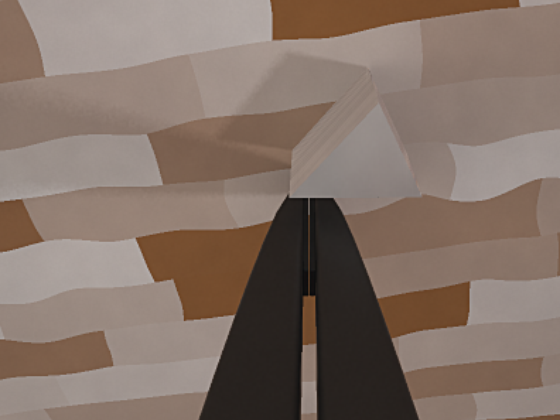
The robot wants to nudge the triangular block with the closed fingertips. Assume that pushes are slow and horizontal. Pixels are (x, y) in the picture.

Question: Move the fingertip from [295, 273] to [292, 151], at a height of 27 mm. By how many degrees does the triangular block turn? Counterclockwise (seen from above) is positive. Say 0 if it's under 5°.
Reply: -44

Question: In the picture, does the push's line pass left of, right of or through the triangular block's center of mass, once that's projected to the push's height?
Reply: Left of it
